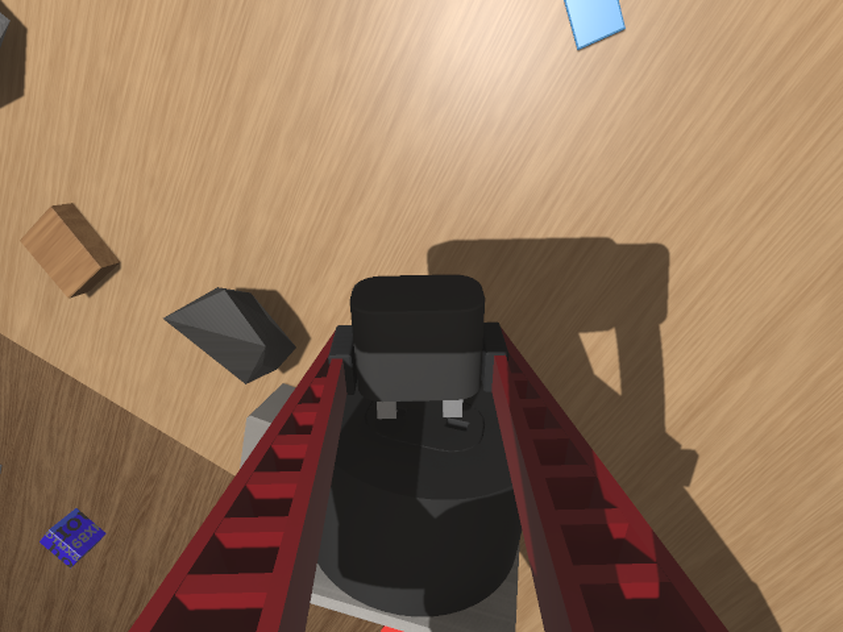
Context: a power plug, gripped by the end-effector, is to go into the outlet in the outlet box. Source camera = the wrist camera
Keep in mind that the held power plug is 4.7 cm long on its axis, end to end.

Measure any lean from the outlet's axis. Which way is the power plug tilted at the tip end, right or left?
Right
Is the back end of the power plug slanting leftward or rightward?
It slants leftward.
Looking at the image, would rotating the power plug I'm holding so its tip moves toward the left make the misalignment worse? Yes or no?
No
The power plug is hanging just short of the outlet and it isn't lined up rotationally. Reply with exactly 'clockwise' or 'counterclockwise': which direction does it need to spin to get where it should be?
clockwise
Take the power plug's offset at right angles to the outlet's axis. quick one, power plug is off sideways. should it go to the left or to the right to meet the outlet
to the right
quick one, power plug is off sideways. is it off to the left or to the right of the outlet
to the left
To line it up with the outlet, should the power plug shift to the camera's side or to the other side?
the other side
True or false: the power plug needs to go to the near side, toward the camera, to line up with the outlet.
False
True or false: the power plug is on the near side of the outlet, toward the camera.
True
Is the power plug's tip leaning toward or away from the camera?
It's leaning away from the camera.
